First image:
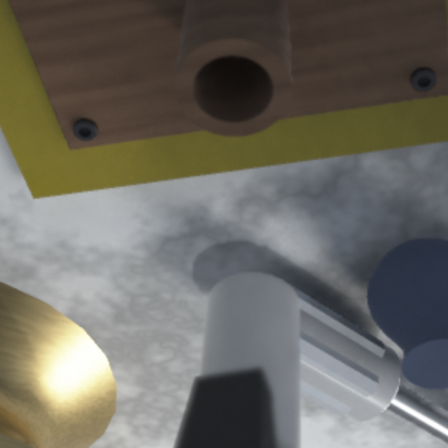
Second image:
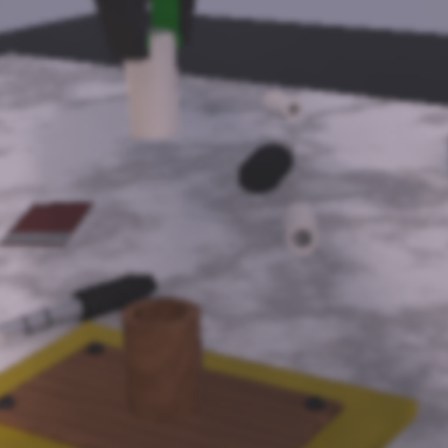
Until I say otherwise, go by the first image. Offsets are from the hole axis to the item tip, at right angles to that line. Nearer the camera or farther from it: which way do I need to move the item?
Nearer the camera.
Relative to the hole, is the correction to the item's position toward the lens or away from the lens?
Toward the lens
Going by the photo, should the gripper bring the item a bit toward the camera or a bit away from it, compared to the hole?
A bit toward the camera, 1 mm.
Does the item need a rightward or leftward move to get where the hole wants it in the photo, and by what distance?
Leftward, 4 mm
